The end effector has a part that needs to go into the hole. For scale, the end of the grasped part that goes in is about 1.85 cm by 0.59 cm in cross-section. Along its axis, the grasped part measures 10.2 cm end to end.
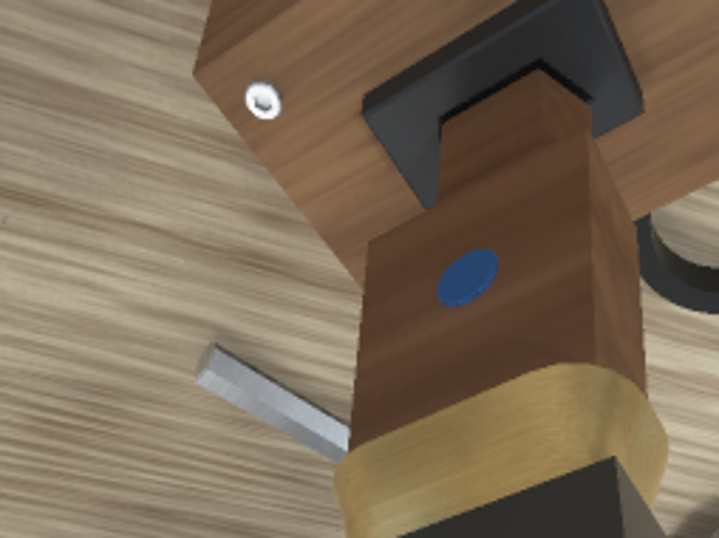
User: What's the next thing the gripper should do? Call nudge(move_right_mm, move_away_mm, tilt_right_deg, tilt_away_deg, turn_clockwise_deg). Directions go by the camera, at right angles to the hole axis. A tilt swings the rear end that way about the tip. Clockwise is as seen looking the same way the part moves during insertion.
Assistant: nudge(-0.1, -0.1, 0, 0, 0)

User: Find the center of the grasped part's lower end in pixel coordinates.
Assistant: [503, 119]

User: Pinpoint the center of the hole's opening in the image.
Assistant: [503, 115]

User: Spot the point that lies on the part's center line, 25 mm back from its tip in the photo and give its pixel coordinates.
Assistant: [501, 267]

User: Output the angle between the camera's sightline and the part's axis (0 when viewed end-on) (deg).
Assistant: 30

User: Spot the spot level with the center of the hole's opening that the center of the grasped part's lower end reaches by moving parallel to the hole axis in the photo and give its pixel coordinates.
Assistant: [503, 116]
